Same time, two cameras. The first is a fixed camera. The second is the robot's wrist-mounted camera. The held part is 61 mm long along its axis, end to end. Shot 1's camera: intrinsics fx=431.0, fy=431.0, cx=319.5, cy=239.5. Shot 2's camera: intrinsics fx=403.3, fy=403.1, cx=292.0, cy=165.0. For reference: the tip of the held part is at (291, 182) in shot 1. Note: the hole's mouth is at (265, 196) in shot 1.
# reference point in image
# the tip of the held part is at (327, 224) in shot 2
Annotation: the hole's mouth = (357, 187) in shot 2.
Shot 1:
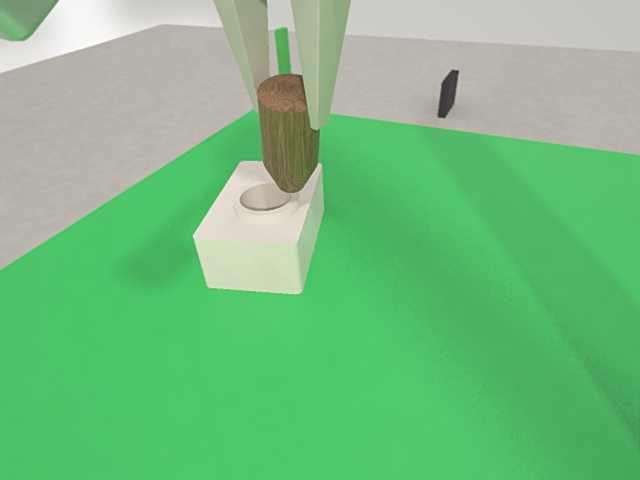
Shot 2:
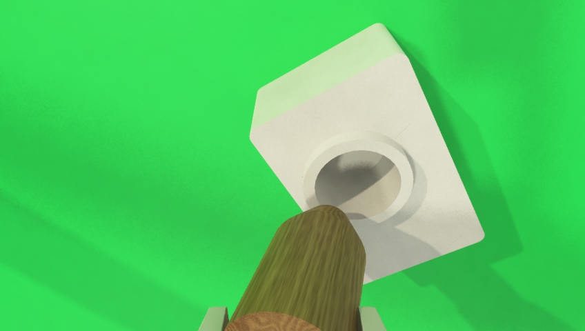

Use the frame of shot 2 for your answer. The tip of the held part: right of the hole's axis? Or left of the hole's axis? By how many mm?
12.9 mm left

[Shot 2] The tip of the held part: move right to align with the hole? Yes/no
yes

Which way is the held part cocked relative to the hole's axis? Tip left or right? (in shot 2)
right

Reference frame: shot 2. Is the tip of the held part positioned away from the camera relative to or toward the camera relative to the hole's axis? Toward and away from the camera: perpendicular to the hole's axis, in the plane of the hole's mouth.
away

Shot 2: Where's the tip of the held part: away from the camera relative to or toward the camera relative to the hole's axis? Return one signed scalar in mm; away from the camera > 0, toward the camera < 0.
8.9

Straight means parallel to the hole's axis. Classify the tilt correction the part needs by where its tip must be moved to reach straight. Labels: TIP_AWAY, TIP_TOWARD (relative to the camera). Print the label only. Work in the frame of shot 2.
TIP_TOWARD

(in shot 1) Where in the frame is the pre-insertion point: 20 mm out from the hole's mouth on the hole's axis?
(261, 166)

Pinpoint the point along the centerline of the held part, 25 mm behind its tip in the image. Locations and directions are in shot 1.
(290, 150)

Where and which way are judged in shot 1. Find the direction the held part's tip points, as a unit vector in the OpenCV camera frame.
[-0.04, 0.59, 0.80]

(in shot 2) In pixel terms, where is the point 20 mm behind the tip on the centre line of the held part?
(316, 257)

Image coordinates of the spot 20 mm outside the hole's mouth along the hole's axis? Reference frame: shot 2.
(366, 224)

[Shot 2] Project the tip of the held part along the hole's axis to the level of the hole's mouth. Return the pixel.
(326, 210)

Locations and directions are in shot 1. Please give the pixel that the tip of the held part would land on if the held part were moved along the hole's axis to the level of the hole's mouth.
(292, 194)

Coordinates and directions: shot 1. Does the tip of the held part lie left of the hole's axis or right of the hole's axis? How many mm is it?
15.7 mm right

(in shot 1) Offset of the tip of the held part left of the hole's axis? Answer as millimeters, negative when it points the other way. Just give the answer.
-15.7
